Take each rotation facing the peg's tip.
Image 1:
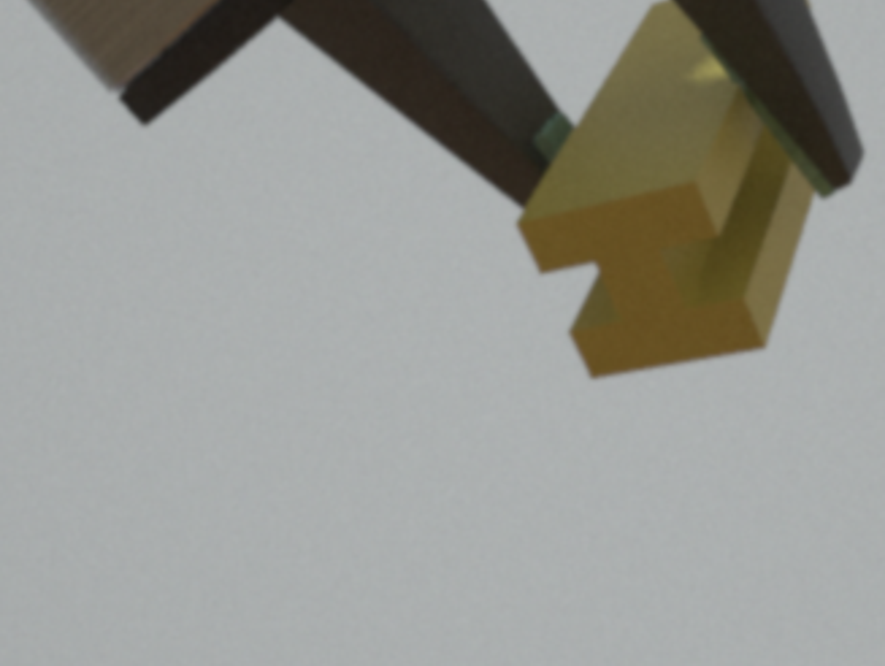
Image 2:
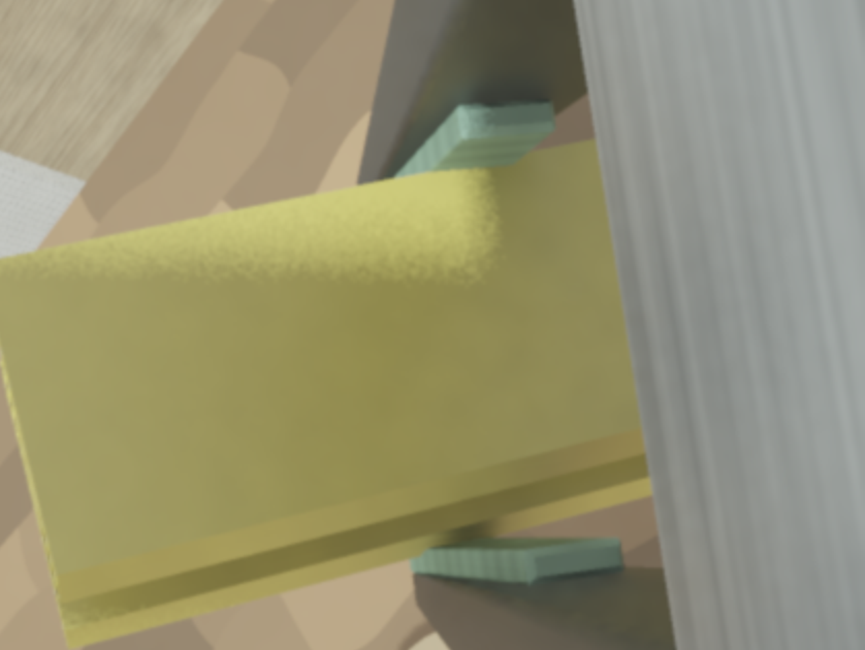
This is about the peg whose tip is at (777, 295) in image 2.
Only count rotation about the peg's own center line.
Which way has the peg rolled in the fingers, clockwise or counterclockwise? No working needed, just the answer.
Clockwise
